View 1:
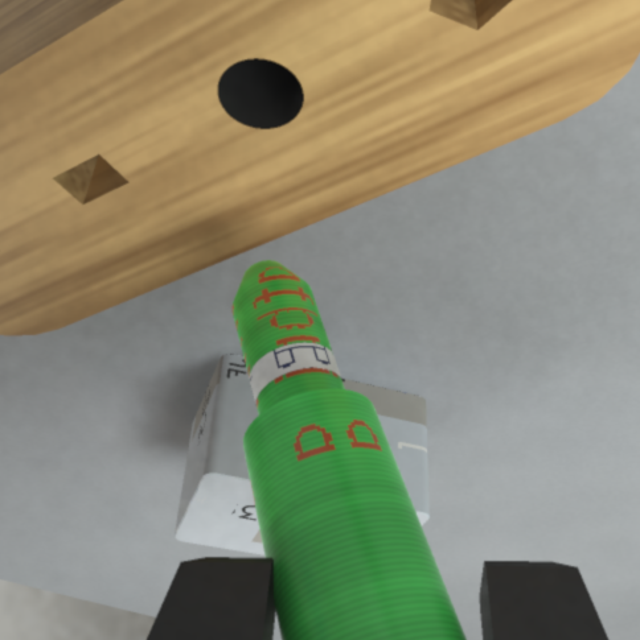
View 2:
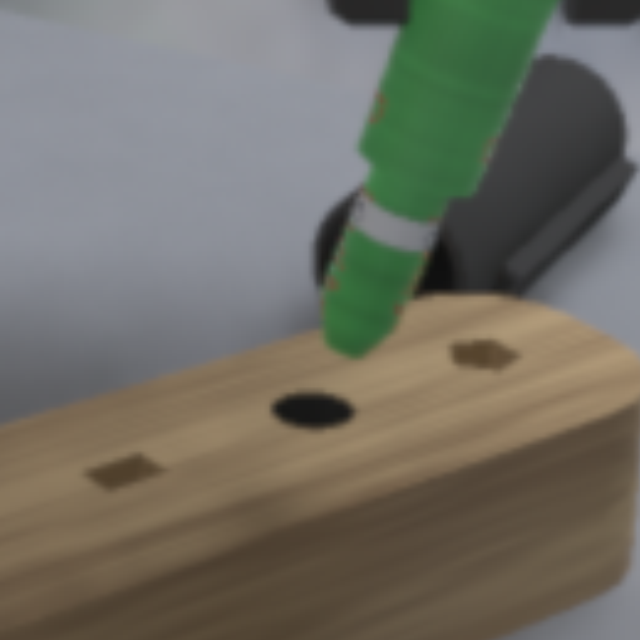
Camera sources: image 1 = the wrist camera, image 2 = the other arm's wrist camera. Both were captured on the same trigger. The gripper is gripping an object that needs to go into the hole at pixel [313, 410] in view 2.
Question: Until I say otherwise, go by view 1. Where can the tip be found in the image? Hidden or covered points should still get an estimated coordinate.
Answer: (264, 275)
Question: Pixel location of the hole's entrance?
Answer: (260, 95)
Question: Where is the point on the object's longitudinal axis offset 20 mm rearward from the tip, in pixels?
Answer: (321, 467)
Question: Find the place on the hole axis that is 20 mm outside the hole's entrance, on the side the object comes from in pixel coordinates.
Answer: (235, 267)
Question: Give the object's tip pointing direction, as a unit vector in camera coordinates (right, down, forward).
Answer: [-0.28, -0.75, 0.60]
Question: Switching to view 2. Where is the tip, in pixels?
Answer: (344, 347)
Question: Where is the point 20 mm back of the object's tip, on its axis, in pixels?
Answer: (430, 130)
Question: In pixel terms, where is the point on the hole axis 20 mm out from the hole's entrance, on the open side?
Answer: (327, 194)
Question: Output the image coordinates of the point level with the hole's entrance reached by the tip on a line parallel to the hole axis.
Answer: (336, 469)
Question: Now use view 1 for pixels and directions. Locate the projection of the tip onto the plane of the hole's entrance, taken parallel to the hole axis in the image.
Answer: (274, 189)
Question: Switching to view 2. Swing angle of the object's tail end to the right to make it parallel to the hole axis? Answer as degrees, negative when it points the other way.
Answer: -17
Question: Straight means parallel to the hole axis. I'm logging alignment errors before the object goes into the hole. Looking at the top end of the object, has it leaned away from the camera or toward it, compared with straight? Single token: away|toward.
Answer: away
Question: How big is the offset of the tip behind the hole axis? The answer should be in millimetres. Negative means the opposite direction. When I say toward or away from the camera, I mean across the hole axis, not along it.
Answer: -10.9
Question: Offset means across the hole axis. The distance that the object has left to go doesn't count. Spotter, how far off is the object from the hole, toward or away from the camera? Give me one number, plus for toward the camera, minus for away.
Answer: +10.9 mm
